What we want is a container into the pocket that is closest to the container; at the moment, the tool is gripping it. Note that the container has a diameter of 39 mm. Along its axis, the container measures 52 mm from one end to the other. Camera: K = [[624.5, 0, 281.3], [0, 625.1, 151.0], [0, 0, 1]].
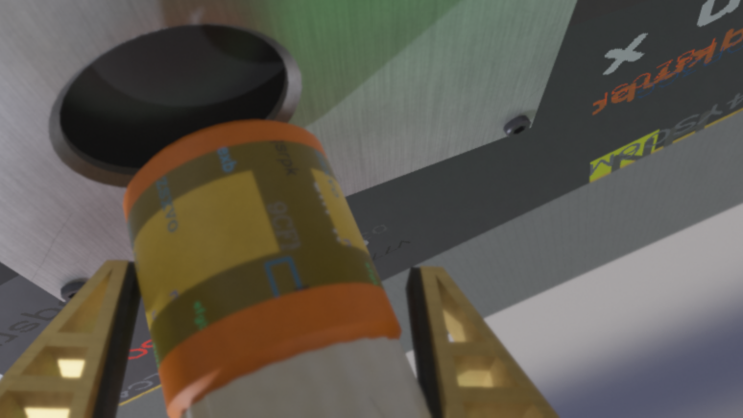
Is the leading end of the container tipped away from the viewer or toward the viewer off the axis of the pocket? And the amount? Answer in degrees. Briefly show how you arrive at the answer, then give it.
If it were straight, the container would be seen about 60° from end-on
It's seen about 60° from end-on
Its tail end leans 60 - 60 = 0°
Answer: 0°

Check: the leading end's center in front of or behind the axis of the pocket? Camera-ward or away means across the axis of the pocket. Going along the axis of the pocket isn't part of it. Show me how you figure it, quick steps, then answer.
Leading end at [224, 177], pocket at [182, 117]
Gap along the axis ≈ 10.0 mm
Pushed straight in, it lands at [211, 136]
Its miss has a component of 26.3 px away from the viewer
Scale that way ≈ 3.02 px/mm
Offset = 26.3 / 3.02 = 8.7 mm
Answer: behind

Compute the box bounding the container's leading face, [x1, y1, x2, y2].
[132, 119, 310, 225]

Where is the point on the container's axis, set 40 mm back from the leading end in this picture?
[291, 385]
